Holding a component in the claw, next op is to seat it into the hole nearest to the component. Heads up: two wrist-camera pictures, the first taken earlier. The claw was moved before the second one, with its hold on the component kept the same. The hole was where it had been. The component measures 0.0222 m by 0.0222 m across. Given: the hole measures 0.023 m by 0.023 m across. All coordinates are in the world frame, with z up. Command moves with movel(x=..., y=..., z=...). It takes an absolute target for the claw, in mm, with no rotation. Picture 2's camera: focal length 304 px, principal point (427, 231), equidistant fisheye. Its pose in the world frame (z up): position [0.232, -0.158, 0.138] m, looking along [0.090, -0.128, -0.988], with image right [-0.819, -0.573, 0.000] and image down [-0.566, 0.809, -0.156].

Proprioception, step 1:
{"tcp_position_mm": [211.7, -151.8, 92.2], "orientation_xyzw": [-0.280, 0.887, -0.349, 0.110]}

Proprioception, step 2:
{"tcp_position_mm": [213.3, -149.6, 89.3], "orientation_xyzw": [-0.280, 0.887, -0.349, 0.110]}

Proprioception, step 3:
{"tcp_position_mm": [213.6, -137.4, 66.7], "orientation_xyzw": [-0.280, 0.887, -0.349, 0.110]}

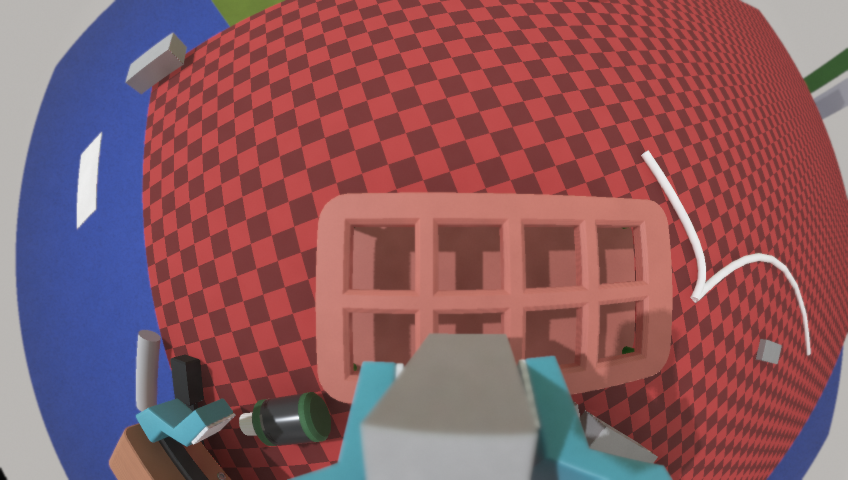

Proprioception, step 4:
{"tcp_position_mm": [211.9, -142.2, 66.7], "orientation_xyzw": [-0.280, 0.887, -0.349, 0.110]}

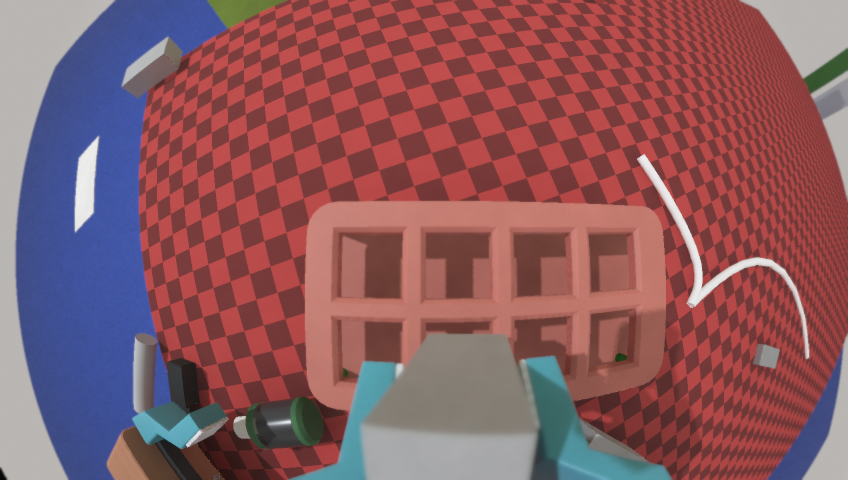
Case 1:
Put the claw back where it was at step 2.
movel(x=213.3, y=-149.6, z=89.3)
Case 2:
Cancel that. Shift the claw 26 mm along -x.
movel(x=185.9, y=-142.2, z=66.7)
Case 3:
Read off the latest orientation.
[-0.280, 0.887, -0.349, 0.110]
